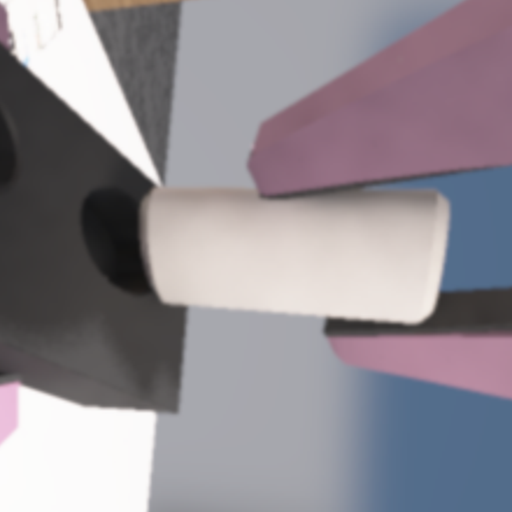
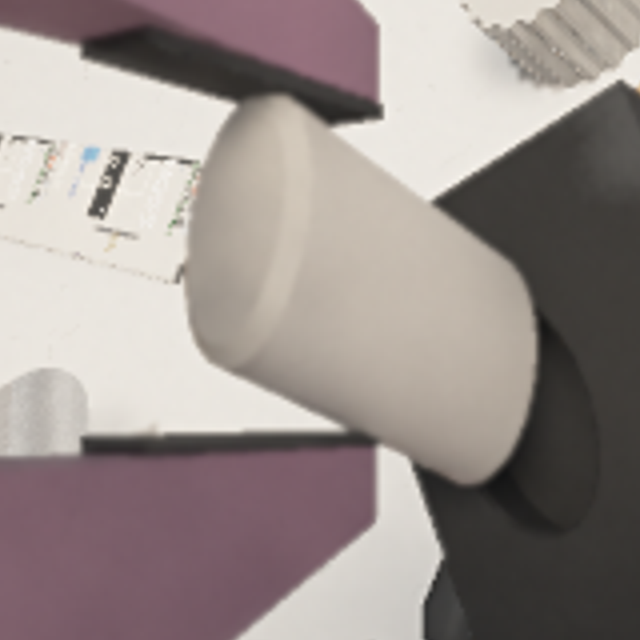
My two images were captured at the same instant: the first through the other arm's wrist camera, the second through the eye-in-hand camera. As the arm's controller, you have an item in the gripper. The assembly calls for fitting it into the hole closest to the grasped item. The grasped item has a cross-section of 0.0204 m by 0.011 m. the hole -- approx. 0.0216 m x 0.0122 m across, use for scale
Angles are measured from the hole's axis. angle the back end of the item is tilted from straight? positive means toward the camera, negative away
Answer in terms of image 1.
-11°
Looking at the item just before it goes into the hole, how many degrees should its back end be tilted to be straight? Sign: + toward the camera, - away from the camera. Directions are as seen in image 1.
+11°
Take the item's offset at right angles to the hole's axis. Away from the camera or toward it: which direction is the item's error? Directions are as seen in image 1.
Away from the camera.
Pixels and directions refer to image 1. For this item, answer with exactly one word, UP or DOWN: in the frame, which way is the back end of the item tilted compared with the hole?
DOWN
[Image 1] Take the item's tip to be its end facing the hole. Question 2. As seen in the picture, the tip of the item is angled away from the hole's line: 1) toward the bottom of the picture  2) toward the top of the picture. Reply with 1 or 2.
2
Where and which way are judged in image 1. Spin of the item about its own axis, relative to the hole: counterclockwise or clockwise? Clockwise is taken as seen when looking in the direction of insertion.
clockwise
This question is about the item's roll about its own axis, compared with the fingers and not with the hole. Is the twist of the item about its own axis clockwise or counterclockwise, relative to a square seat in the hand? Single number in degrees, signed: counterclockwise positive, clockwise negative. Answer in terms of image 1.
8
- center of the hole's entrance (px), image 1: (124, 242)
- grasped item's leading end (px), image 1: (154, 247)
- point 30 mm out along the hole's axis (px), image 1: (383, 219)
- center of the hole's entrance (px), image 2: (516, 411)
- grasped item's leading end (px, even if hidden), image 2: (484, 370)
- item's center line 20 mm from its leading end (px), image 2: (342, 284)
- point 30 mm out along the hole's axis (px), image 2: (303, 381)
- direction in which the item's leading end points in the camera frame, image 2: [0.63, 0.27, 0.73]
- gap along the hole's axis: 2.2 mm
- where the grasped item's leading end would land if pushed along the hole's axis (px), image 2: (497, 373)
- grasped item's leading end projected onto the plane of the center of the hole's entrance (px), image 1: (138, 248)
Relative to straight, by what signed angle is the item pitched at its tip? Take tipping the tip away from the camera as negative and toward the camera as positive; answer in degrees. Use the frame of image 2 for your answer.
+5°
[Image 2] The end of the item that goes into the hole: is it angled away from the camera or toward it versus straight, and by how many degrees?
Toward the camera, 5°
